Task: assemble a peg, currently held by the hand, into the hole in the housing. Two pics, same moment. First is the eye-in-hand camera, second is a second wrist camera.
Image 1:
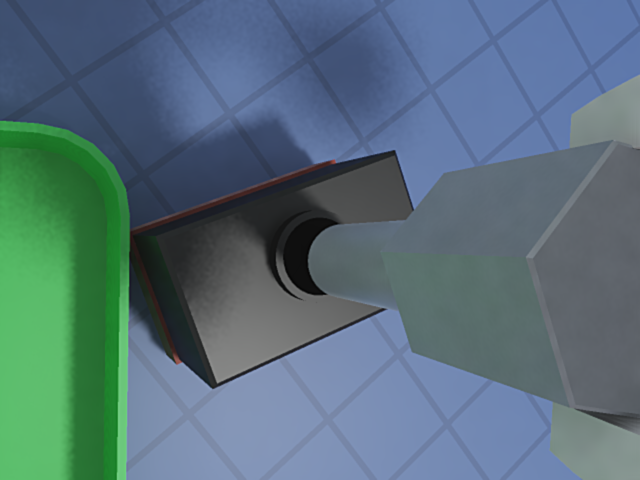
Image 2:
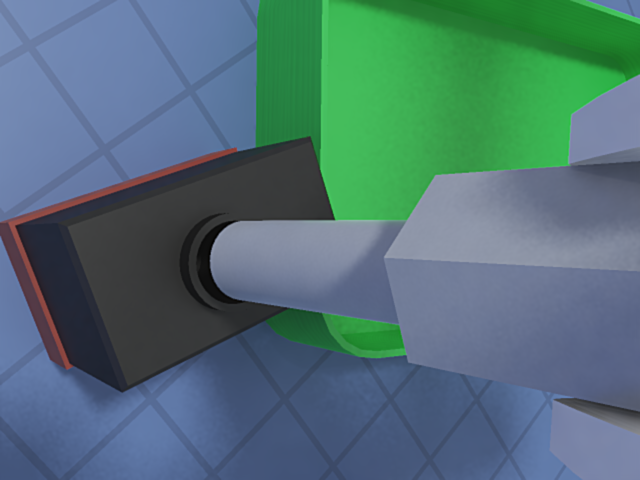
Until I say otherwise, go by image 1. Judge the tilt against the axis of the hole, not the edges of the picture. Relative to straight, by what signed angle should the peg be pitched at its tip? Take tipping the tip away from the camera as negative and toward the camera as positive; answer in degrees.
+4.3°
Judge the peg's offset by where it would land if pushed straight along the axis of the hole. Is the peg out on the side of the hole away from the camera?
Yes
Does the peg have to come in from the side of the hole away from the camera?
Yes
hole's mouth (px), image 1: [320, 256]
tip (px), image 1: [343, 260]
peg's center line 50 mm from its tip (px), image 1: [429, 267]
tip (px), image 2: [244, 260]
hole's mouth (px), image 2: [234, 262]
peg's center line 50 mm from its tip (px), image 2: [387, 270]
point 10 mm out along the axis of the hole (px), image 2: [253, 263]
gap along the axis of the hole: 10.2 mm
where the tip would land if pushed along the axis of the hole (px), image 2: [226, 259]
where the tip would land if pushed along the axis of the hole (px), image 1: [328, 259]
